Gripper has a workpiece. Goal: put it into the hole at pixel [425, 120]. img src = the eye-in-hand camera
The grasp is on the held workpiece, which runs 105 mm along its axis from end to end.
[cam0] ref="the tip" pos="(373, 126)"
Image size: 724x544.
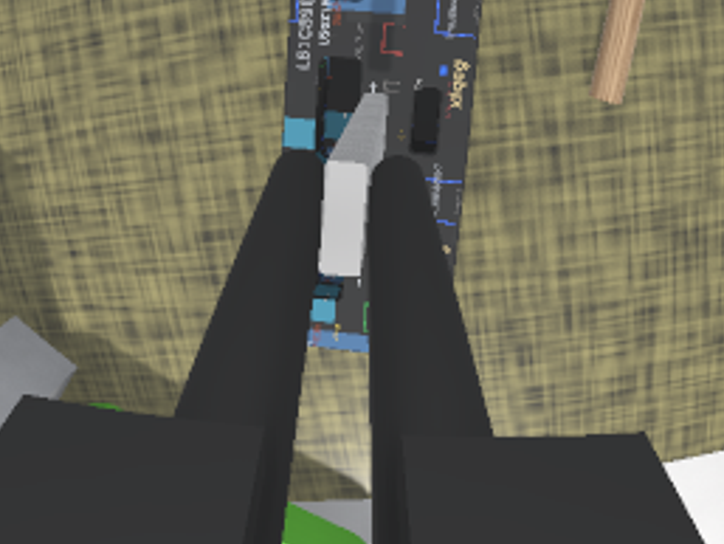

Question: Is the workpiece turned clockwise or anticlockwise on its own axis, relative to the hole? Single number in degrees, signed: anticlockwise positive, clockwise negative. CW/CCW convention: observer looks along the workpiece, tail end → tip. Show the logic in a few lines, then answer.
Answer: Across its tip, its midline runs from (361, 125) to (385, 127)
Matched to the hole, that would run from (361, 125) to (385, 127)
So it's rolled about 0°
So: 0
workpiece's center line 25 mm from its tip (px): (369, 140)
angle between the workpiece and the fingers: 6°
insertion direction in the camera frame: [0.08, -0.18, 0.98]

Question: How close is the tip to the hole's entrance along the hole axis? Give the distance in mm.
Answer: Hard to tell from nearly end-on: probably 4 to 30 mm. A side view would help.
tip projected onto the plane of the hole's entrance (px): (378, 119)
